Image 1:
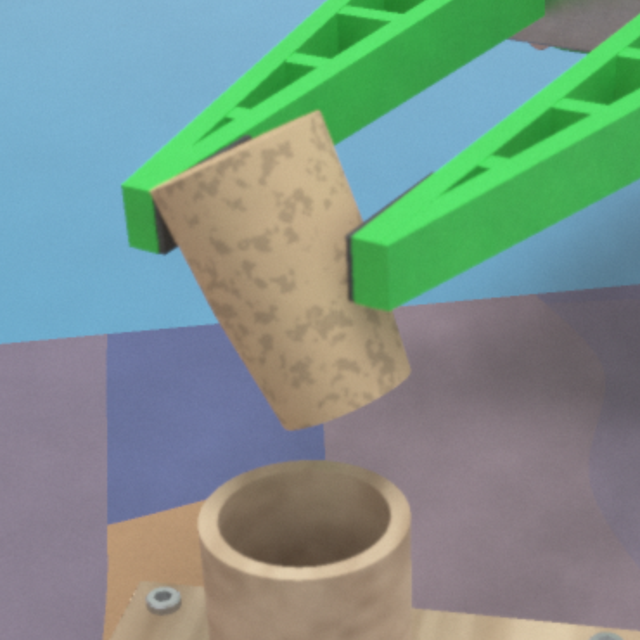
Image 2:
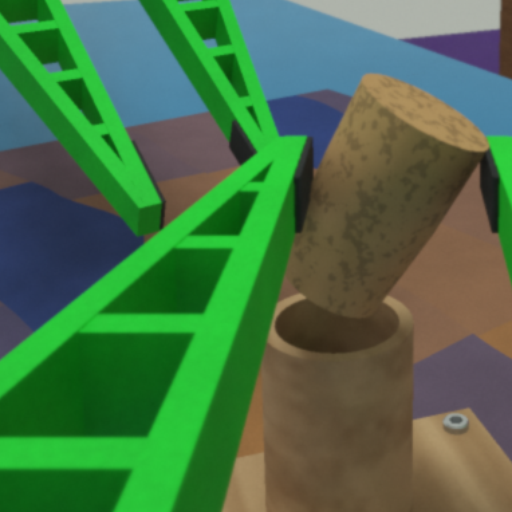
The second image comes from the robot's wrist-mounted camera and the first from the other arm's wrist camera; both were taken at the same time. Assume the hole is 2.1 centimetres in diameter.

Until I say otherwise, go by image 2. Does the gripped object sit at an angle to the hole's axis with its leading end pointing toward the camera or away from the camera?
Away
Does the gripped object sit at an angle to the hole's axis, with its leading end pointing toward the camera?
No
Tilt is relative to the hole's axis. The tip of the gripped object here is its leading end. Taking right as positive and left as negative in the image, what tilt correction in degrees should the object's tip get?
28°
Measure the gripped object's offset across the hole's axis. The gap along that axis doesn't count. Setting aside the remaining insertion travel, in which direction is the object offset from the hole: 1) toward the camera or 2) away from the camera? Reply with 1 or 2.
1
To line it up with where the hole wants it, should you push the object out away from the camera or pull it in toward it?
Push out
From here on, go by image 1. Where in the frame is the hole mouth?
[304, 516]
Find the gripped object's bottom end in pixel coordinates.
[346, 398]
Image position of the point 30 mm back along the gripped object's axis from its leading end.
[240, 164]
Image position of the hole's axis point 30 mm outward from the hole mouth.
[291, 290]
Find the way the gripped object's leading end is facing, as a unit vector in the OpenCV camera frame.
[0.41, 0.87, 0.28]
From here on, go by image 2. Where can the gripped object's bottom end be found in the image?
[329, 282]
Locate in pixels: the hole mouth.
[337, 321]
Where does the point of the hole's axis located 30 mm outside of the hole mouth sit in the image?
[334, 150]
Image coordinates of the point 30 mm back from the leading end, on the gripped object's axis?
[420, 120]
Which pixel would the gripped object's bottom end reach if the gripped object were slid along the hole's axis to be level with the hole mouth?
[330, 350]
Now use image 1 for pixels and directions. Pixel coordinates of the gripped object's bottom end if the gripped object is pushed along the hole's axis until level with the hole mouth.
[349, 479]
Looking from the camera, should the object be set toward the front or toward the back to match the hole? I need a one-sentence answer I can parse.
It should be set toward the front.
